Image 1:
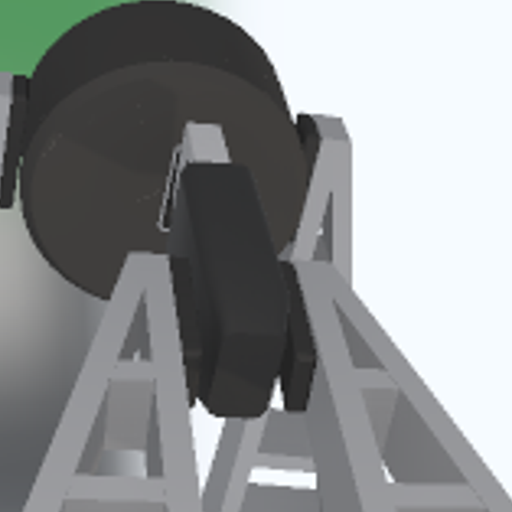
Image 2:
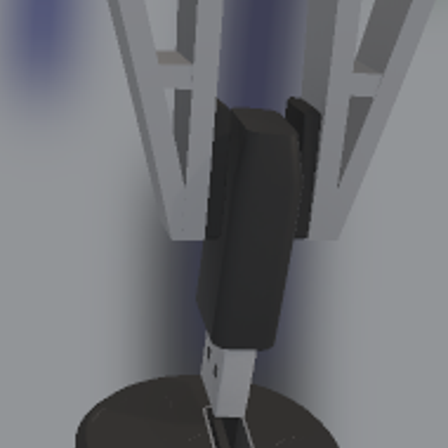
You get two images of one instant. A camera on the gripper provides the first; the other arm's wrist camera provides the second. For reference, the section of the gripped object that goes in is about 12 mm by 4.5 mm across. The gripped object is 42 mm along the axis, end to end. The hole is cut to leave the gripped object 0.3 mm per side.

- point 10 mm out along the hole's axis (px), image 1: (195, 230)
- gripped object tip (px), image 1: (195, 162)
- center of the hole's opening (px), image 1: (188, 190)
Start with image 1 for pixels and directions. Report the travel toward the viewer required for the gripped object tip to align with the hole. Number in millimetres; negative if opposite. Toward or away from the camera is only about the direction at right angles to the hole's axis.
-5
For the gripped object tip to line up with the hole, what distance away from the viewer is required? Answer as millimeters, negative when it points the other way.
5
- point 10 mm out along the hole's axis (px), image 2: (235, 370)
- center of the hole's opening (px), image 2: (228, 431)
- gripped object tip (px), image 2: (221, 395)
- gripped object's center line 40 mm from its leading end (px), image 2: (261, 136)
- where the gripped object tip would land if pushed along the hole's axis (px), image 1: (193, 153)
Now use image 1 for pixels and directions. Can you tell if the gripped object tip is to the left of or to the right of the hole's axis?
right
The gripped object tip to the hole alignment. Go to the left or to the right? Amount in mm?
left, 2 mm
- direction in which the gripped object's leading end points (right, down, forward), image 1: [0.00, -0.62, 0.78]
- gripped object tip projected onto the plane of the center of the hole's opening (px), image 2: (220, 410)
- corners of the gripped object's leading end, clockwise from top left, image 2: (200, 374), (228, 374), (244, 418), (214, 417)
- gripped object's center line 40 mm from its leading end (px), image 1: (242, 363)
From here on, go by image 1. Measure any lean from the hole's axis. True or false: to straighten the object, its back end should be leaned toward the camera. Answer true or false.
true
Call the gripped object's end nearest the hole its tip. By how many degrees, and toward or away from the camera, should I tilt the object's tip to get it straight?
3 degrees, away from the camera.
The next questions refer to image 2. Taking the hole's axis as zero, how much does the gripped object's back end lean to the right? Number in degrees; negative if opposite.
3
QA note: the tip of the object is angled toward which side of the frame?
Left
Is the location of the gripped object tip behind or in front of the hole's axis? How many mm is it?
behind, 5 mm
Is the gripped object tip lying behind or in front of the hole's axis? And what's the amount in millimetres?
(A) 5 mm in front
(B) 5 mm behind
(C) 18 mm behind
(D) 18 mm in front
B
